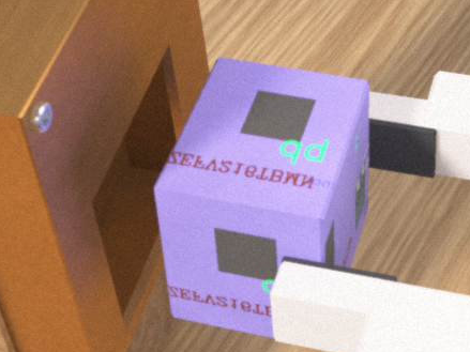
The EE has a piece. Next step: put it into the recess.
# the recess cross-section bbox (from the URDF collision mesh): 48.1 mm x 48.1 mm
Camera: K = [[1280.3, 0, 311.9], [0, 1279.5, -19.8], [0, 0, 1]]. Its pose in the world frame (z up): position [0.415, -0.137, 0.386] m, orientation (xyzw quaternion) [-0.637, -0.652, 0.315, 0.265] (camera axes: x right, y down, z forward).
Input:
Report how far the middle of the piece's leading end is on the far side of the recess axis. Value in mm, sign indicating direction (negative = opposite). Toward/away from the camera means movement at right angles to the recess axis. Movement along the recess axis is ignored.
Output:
-4
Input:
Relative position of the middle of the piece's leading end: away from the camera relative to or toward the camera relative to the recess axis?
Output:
Toward
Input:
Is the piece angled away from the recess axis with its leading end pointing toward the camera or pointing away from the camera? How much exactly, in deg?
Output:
Toward, 1°
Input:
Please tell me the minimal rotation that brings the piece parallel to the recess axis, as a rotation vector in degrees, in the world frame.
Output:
[1, 0, 0]
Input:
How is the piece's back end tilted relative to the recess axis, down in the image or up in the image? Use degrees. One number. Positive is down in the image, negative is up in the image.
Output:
1
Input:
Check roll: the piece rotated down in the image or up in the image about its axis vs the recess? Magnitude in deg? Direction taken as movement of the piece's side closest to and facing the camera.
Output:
Up, 4°
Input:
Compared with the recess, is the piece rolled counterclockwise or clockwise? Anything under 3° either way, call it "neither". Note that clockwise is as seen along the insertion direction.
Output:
Clockwise
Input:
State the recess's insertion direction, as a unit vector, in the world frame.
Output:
[-0.21, -0.98, 0.00]
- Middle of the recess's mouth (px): (148, 188)
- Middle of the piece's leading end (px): (193, 185)
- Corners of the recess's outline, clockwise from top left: (167, 54), (190, 177), (128, 322), (96, 201)
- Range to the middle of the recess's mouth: 33.0 cm
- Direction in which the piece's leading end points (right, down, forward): [-0.97, -0.14, 0.22]
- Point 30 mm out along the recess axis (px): (261, 208)
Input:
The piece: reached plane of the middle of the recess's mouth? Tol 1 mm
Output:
No
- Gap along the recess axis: 13 mm
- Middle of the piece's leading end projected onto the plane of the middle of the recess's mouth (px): (144, 176)
